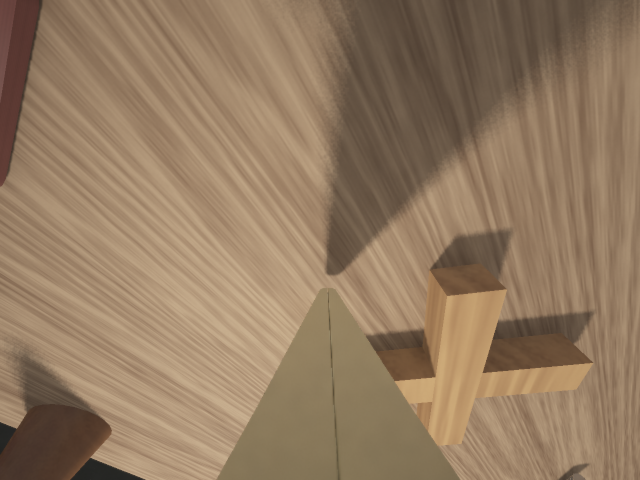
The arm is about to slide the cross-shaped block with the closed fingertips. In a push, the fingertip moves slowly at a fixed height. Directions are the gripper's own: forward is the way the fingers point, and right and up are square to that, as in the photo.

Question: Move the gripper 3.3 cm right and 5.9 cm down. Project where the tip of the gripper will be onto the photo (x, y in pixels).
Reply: [387, 378]

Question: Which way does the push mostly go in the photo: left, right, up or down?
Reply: down

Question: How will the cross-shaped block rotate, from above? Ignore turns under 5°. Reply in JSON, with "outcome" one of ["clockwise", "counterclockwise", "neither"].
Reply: {"outcome": "counterclockwise"}
